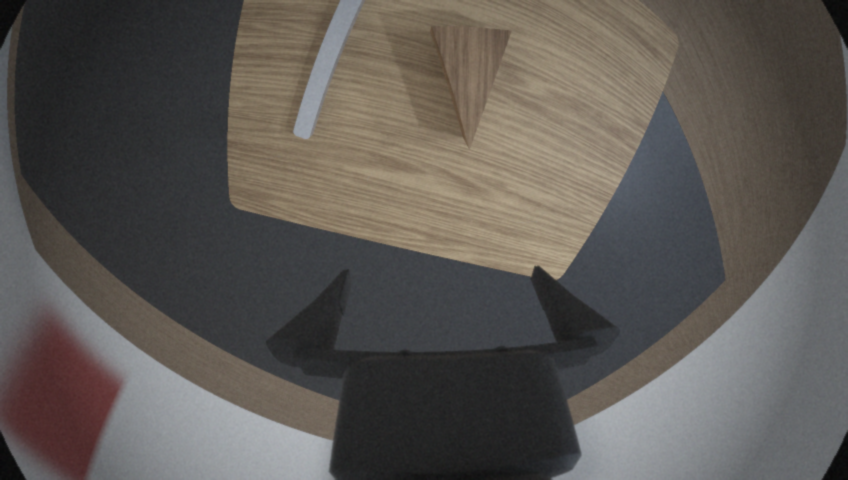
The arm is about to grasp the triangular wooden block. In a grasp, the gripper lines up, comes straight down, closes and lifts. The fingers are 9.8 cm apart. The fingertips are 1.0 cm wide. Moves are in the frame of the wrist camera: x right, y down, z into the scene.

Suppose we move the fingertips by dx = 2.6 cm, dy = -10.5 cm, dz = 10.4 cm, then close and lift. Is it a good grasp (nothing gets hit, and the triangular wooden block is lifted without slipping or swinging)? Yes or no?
Yes

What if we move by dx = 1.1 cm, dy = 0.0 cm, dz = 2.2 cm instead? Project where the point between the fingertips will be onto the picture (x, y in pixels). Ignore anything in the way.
(458, 270)

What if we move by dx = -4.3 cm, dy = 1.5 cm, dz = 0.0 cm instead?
(361, 303)

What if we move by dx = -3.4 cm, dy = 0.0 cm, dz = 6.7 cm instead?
(391, 264)

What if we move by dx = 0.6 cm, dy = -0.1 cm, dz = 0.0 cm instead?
(454, 272)
